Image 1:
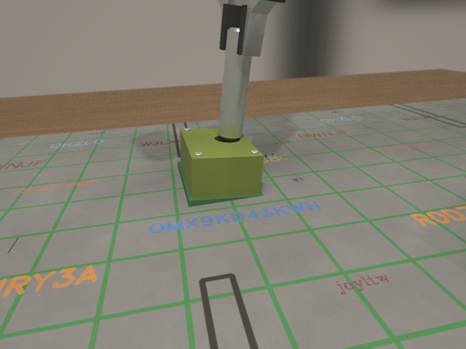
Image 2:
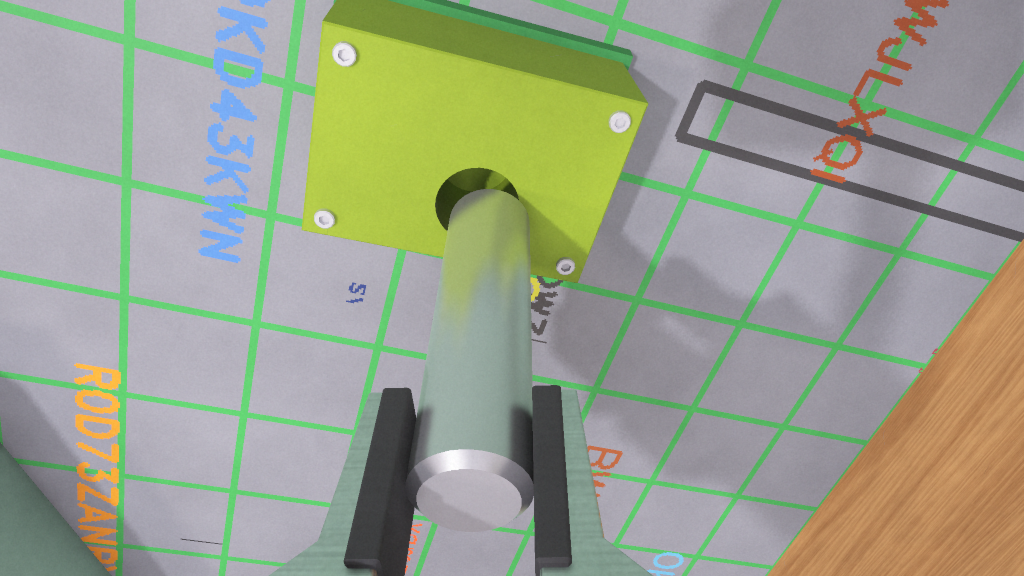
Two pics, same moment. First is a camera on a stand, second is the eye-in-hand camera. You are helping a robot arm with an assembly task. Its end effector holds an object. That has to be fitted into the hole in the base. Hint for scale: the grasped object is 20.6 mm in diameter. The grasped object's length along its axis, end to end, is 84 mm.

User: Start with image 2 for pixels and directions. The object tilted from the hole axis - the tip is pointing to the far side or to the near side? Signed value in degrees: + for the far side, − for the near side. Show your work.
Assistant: If it were straight, the object would be seen about 30° from end-on
It's seen about 32° from end-on
Its rear end leans 32 - 30 = 2° to the far side, so its tip points to the near side
Final answer: -2
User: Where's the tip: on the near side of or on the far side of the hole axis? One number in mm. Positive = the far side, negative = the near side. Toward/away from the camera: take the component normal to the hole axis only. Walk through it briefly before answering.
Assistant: Image 2: tip at (489, 220), hole at (477, 206)
Image 1: tip at (229, 136), hole at (227, 138)
Let g be the gap along the axis, d the offset away from image 2's camera, and s the offset to the right in image 2
s ≈ 3.0 mm
In image 2 it looks 3.7 mm out along the axis: 0.48 g + 0.88 d - 0.02 s = 3.7
In image 1 it looks 2.1 mm out along the axis: 0.96 g + 0.15 d + 0.25 s = 2.1
Solving: g = 0.8 mm, d = 3.8 mm
Final answer: 3.8
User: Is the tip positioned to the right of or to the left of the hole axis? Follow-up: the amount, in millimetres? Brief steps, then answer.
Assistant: Tip at (489, 220), hole at (477, 206)
Gap along the axis ≈ 0.8 mm
Pushed straight in, it lands at (489, 218)
Its miss has a component of 11.8 px right
Scale that way ≈ 3.89 px/mm
Offset = 11.8 / 3.89 = 3.0 mm
Final answer: 3.0 mm right
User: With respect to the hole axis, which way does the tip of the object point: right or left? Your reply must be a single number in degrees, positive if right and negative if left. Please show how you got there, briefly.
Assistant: Tip at (489, 220)
50 mm back along its center line: (480, 352)
If it were straight, that would be at (497, 347)
The difference has a component of 17.8 px left
At about 5.07 px/mm, that's 17.8 / 5.07 = 3.5 mm
Its rear end leans asin(3.5 / 50) = 4° that way, so its tip points right
Final answer: 4
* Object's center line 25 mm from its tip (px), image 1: (232, 107)
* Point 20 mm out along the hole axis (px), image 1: (228, 115)
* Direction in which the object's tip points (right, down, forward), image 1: [-0.11, 0.89, 0.44]
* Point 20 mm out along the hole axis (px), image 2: (478, 248)
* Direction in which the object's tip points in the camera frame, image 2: [0.01, -0.61, 0.79]
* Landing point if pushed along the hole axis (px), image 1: (229, 137)
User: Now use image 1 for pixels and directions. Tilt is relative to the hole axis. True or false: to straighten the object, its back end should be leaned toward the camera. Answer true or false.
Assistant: false
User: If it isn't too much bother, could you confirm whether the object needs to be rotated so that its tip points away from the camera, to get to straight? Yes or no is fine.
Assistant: No
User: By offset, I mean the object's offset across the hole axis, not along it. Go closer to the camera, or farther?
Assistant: Closer.
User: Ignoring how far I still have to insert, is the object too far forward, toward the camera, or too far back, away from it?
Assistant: It's too far back.
